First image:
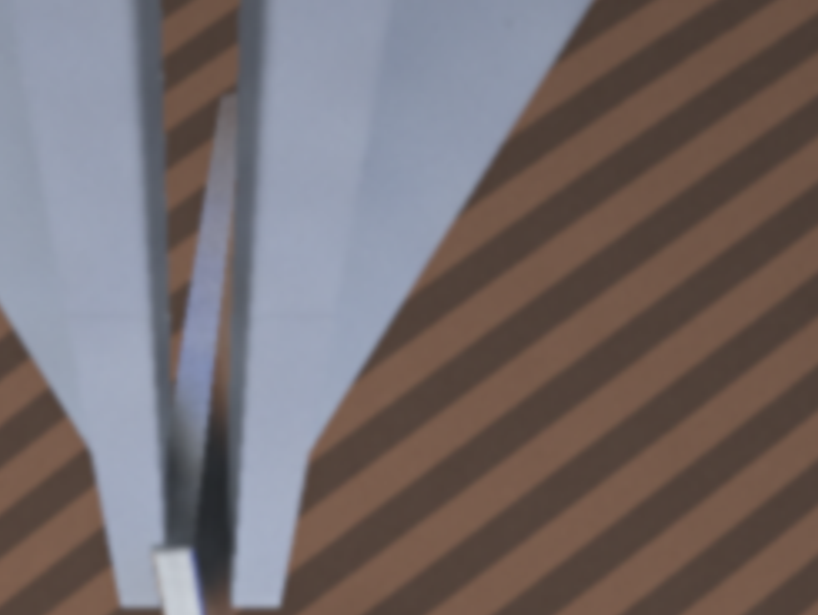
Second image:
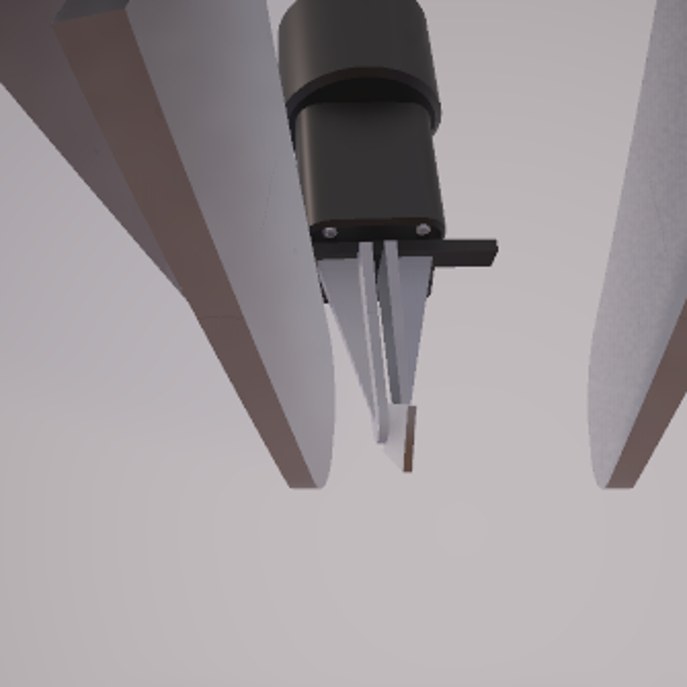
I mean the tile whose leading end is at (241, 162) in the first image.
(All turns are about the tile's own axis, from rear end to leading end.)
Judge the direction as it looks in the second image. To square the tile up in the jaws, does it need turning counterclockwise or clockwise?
counterclockwise
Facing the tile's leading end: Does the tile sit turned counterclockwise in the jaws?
no
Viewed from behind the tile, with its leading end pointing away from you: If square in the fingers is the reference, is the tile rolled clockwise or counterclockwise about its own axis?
counterclockwise
